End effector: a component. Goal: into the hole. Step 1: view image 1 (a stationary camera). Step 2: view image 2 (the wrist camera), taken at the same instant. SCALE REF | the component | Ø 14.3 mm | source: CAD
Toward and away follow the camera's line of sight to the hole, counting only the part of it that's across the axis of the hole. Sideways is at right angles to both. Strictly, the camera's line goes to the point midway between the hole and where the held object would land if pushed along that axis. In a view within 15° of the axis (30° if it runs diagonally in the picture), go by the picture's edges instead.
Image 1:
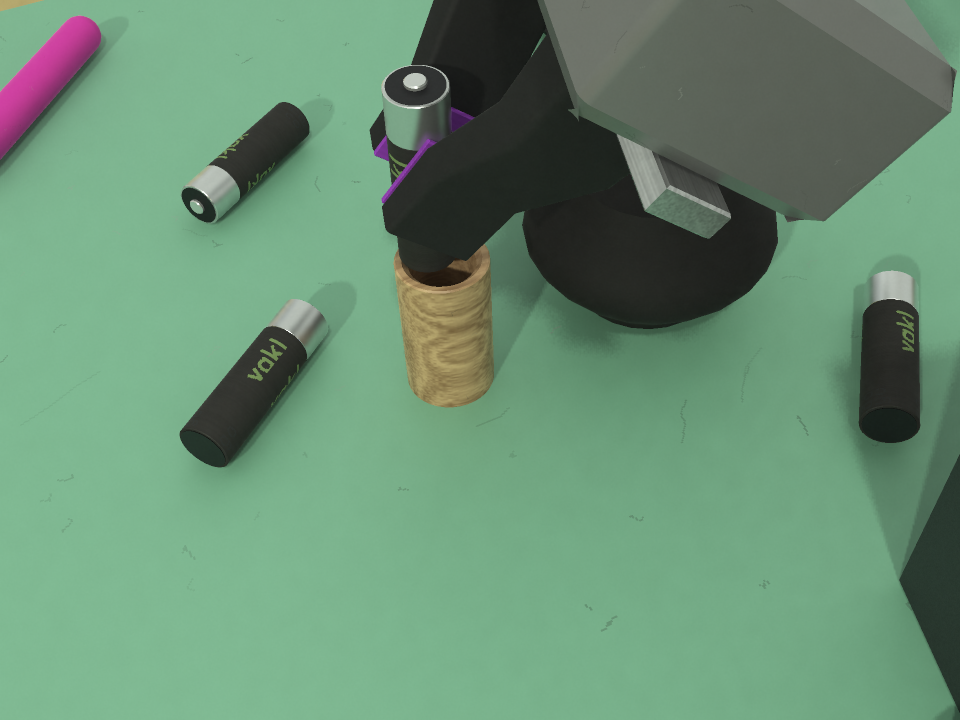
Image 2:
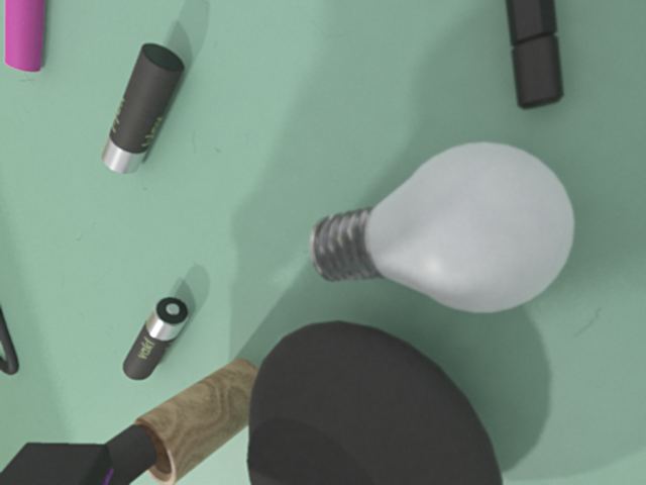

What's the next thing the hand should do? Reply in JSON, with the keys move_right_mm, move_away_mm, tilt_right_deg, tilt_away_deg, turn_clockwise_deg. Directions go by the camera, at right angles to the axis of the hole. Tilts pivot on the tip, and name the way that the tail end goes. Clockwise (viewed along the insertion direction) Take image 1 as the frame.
{"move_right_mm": 3.1, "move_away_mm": -2.1, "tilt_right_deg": -1, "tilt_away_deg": 5, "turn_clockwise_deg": 0}

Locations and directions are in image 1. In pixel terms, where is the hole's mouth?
(441, 258)

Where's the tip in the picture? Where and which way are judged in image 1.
(428, 251)

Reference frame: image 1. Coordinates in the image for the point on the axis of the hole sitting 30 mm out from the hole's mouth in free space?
(433, 158)

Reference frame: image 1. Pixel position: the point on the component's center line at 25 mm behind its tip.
(422, 175)

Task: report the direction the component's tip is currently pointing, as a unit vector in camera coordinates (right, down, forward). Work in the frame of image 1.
[0.01, 0.61, 0.79]

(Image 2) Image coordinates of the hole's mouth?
(152, 452)

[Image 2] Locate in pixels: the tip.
(144, 443)

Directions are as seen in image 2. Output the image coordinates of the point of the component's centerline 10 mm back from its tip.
(114, 465)

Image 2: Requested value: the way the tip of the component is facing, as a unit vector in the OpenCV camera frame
[0.58, -0.31, 0.76]

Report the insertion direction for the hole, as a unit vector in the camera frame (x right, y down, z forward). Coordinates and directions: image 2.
[0.58, -0.23, 0.78]

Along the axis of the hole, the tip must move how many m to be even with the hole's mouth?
0.0007 m

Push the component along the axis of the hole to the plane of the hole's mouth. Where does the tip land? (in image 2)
(146, 441)

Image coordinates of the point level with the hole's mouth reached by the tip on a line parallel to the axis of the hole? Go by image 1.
(428, 253)
